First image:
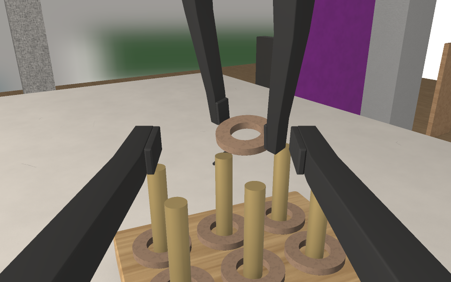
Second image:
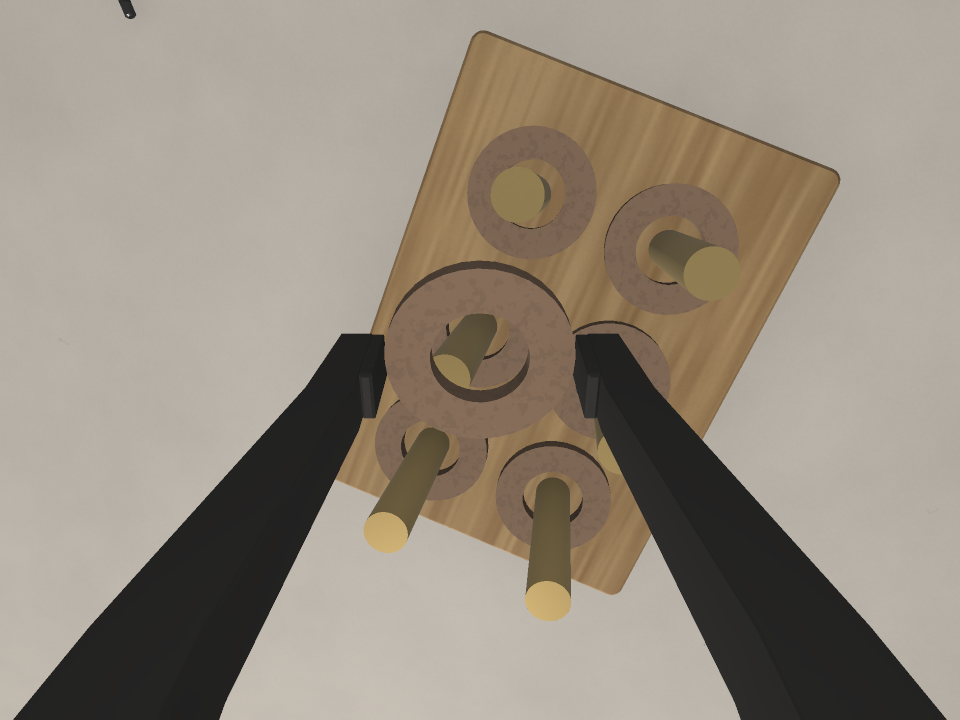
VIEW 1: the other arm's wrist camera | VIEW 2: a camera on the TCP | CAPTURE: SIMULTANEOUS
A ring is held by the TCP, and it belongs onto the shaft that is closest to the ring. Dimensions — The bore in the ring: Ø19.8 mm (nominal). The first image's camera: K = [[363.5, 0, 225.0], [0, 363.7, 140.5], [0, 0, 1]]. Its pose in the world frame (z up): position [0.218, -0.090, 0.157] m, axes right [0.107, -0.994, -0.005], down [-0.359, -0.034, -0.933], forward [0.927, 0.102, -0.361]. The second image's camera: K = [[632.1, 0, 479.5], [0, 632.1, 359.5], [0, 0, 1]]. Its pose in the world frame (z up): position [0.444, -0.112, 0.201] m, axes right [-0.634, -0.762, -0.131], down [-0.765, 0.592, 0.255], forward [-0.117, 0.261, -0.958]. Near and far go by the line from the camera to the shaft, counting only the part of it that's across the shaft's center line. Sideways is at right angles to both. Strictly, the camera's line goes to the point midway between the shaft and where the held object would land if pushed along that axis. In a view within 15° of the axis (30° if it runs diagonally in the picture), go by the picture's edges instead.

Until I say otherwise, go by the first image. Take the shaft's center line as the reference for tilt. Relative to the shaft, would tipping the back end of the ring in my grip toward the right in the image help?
Yes

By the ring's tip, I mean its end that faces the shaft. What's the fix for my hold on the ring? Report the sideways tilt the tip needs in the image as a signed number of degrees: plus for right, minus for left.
-4°

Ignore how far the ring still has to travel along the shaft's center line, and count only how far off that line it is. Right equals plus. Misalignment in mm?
14.0 mm

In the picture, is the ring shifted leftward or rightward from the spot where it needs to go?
It's shifted rightward.

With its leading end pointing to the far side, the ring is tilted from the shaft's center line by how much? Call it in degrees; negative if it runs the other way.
14

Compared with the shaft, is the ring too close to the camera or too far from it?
Too far

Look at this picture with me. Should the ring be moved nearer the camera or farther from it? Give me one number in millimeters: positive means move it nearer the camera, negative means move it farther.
+0.8 mm
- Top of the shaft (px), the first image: (223, 155)
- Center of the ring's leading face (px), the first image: (246, 137)
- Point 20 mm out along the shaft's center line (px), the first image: (223, 126)
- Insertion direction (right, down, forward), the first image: [0.01, 0.93, 0.36]
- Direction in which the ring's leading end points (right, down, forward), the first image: [0.07, 0.81, 0.58]
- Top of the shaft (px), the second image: (445, 378)
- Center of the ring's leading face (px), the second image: (480, 348)
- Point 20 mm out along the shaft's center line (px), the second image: (427, 406)
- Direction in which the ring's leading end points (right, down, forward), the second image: [0.00, -0.46, 0.89]
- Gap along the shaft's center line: 12.3 mm
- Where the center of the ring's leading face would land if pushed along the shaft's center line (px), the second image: (487, 335)
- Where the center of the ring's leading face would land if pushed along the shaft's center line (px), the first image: (245, 155)

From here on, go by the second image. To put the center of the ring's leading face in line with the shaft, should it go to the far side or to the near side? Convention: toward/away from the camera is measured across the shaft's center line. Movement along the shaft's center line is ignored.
Far side
